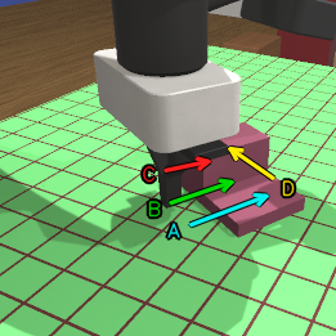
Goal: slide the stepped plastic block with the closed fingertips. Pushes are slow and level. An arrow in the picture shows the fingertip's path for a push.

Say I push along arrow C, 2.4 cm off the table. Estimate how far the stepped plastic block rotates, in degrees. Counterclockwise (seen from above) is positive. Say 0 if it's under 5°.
-7
